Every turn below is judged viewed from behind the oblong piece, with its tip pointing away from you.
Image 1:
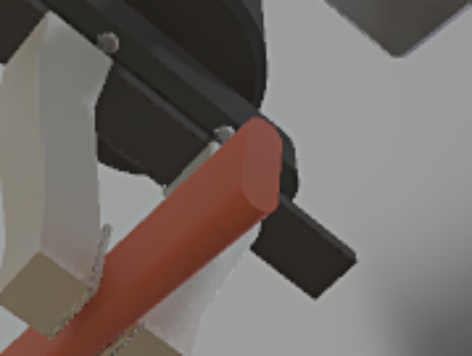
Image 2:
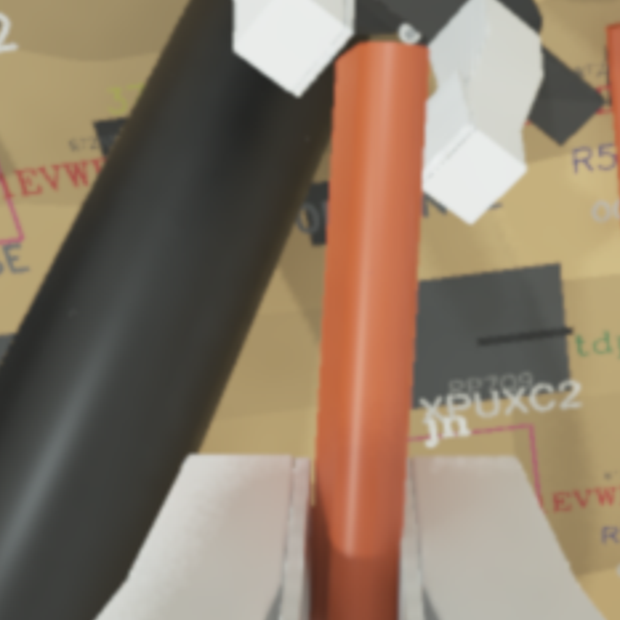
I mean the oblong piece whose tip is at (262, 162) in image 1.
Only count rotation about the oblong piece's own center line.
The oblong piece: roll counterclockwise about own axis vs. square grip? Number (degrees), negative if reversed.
-10
